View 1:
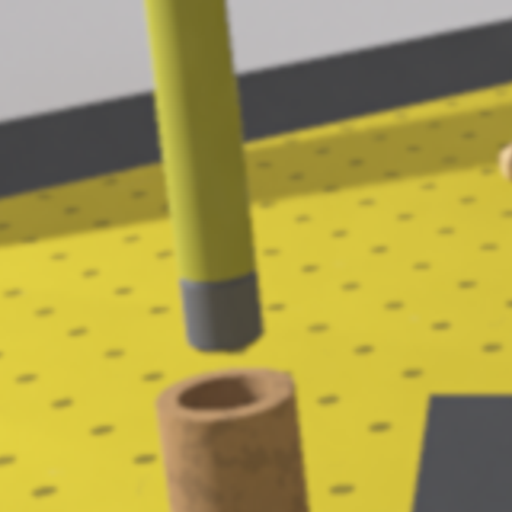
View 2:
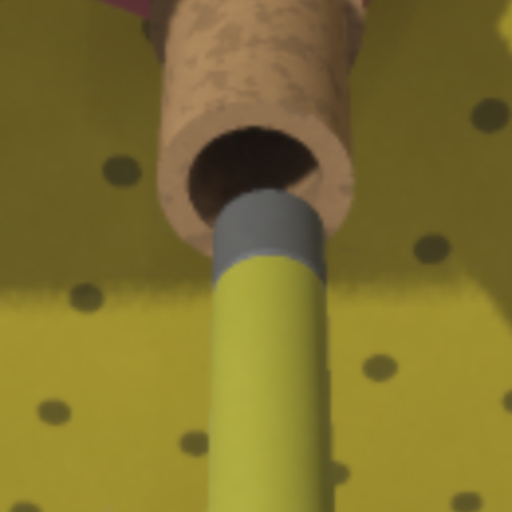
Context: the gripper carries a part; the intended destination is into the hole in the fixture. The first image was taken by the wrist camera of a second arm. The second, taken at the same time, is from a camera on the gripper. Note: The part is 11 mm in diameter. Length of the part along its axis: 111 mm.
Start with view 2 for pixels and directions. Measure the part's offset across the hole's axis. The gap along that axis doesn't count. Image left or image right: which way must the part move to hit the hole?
Image left

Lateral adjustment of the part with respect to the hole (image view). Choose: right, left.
Left
